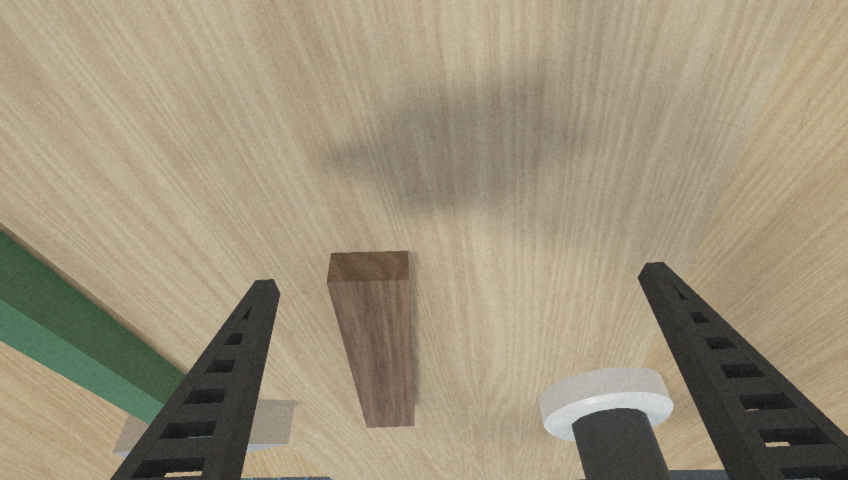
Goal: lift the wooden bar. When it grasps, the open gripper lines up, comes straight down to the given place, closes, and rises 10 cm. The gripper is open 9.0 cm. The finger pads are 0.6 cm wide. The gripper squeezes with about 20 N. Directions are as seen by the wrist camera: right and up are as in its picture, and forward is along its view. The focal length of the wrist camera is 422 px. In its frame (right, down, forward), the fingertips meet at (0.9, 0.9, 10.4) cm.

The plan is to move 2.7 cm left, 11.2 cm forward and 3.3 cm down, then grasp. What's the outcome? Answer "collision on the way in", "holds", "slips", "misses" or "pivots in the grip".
holds

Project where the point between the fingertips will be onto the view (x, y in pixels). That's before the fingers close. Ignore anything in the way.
(388, 322)

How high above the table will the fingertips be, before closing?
0.8 cm
